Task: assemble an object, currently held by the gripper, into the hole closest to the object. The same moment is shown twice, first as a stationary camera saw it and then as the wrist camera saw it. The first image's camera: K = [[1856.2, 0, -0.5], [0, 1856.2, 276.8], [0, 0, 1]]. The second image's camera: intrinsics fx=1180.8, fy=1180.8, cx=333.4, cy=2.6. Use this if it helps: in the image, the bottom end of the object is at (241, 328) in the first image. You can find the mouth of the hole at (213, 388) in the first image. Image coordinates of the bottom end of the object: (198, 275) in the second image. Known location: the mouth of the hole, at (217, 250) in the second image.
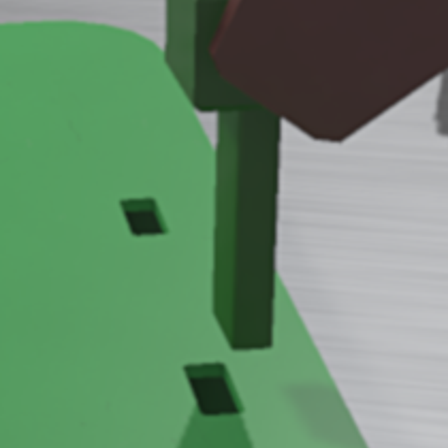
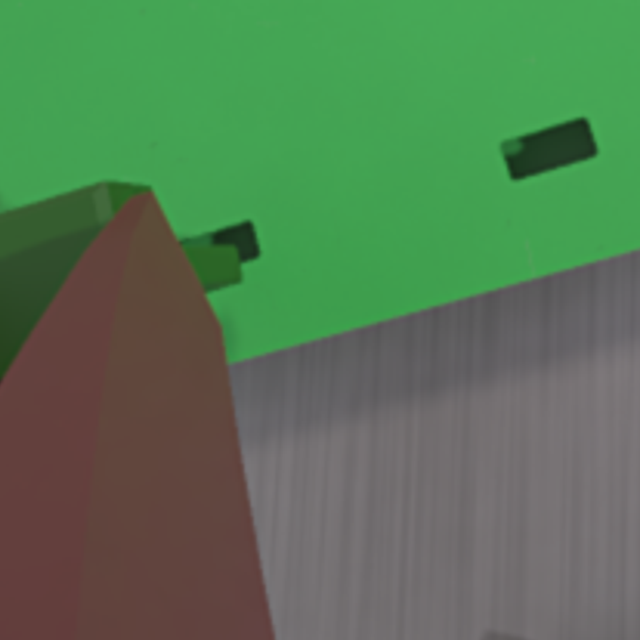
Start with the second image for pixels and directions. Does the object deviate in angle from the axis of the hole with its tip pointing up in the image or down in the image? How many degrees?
down, 1°

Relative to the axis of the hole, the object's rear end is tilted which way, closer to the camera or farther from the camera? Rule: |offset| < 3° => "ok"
closer
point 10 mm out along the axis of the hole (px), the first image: (216, 310)
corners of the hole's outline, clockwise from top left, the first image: (181, 364), (224, 361), (246, 413), (201, 416)
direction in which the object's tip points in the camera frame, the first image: [0.02, 0.91, 0.42]
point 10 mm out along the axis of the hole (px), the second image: (185, 251)
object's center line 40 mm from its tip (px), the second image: (43, 287)
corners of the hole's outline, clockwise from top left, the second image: (173, 242), (252, 218), (262, 257), (183, 281)
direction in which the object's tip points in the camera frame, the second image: [0.23, 0.19, 0.95]
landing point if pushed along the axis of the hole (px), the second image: (222, 272)
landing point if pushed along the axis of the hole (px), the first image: (238, 386)

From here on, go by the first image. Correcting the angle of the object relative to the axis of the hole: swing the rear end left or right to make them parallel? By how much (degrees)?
right, 1°
